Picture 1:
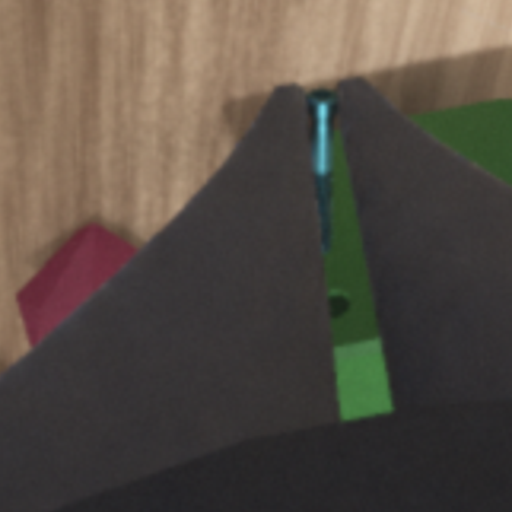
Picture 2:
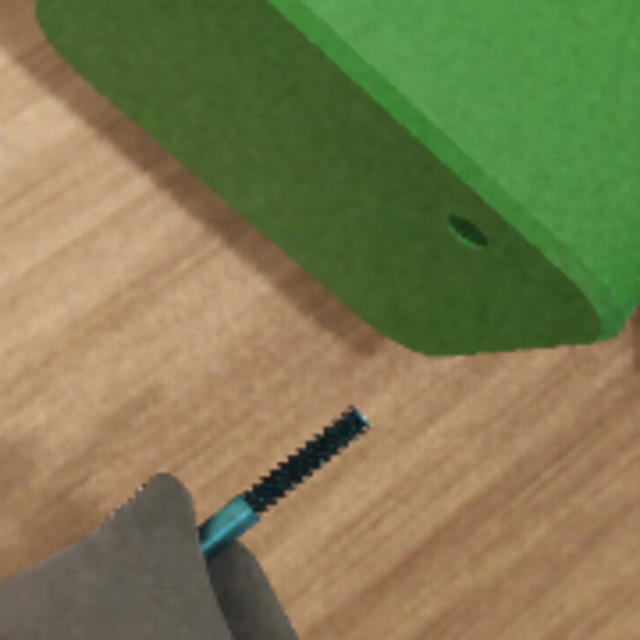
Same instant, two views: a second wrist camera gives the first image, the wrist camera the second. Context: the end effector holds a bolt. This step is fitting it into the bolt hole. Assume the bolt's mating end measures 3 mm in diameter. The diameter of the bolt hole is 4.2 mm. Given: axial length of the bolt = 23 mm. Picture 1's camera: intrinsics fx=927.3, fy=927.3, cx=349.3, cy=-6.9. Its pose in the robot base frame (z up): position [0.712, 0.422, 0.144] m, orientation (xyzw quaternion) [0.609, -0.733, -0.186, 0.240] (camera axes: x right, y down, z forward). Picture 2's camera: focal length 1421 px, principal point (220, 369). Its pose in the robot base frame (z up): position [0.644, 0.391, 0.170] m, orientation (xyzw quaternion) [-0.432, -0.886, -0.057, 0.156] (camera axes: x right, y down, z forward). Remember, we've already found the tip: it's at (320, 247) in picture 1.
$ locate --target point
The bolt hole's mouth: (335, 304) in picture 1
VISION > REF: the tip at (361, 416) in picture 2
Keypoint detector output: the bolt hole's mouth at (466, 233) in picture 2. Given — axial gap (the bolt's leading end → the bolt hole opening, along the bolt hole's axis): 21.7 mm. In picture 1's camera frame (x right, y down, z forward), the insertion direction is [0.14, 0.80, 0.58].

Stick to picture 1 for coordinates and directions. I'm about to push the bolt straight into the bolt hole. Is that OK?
Not yet. Swing the bolt's rear end 13 degrees to the left and 15 degrees toward the viewer, pivoting on its tip. Shift the bolt 6.9 mm away from the viewer. Then push it straight in.
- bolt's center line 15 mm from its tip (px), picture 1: (321, 147)
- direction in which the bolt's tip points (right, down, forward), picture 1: [-0.02, 0.95, 0.31]
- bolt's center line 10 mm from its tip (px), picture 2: (268, 491)
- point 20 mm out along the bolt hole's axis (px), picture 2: (344, 405)
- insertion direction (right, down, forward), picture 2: [0.58, -0.78, 0.23]
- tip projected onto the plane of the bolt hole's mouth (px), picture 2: (500, 218)
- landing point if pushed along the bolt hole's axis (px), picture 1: (344, 342)

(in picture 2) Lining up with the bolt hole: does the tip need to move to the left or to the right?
left
